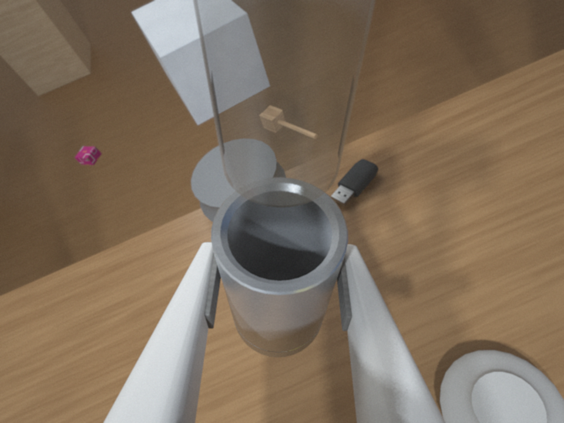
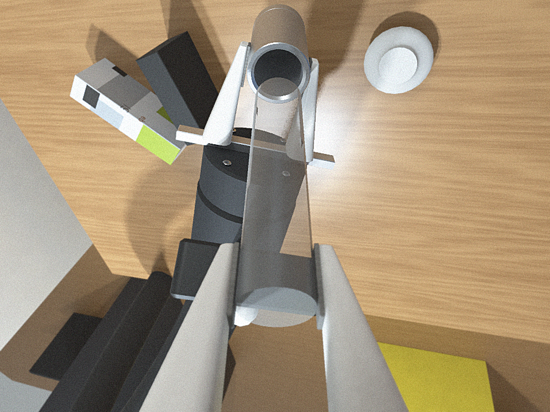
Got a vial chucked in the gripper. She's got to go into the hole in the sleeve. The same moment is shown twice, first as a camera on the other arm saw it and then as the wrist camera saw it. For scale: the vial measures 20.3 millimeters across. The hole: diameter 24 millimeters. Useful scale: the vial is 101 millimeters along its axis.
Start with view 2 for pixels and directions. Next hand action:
It's lined up and straight, so slide it straight in.
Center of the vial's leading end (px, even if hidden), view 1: (281, 163)
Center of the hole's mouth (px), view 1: (279, 228)
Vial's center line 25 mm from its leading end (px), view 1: (283, 23)
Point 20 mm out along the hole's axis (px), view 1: (280, 170)
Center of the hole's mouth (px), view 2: (278, 75)
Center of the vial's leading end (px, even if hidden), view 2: (278, 98)
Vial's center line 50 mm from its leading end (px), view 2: (277, 172)
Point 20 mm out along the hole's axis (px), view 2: (278, 96)
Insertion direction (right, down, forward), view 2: [0.01, -0.72, 0.69]
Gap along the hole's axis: 21.7 mm
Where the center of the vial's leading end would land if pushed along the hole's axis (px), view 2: (278, 75)
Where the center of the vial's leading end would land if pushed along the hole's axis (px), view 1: (279, 228)
